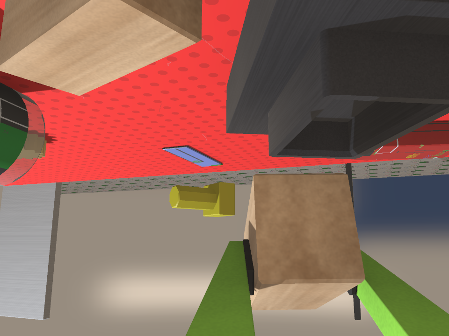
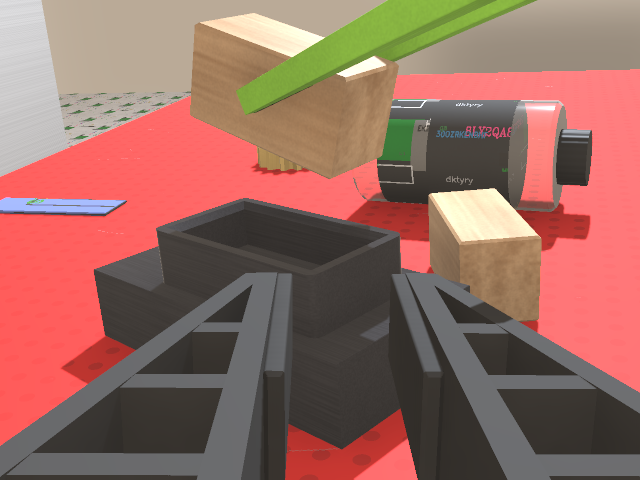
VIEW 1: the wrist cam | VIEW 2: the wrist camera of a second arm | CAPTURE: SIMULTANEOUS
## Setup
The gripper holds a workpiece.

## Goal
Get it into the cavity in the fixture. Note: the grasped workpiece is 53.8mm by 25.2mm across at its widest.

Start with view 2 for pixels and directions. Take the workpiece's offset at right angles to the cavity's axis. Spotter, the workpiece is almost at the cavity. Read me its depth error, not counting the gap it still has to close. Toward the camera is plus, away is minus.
-19.5 mm
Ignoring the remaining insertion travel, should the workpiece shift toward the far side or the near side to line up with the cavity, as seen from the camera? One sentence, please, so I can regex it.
It should shift toward the near side.
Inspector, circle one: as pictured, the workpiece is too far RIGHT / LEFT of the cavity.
Right
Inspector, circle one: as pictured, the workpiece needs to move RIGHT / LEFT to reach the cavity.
Left
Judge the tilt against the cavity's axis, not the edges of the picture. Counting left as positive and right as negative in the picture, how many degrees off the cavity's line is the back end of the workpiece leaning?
-11°
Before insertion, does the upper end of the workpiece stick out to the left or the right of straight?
right
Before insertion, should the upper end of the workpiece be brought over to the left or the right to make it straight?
left
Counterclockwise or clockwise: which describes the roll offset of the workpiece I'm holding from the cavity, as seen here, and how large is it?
Counterclockwise, 6°.
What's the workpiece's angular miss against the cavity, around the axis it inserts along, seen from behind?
6 degrees counterclockwise
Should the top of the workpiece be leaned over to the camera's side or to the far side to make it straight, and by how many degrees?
To the far side, 11 degrees.
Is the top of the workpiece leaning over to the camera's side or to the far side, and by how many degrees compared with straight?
To the camera's side, 11 degrees.
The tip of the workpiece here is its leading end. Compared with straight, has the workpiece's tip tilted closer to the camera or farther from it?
Farther from the camera.
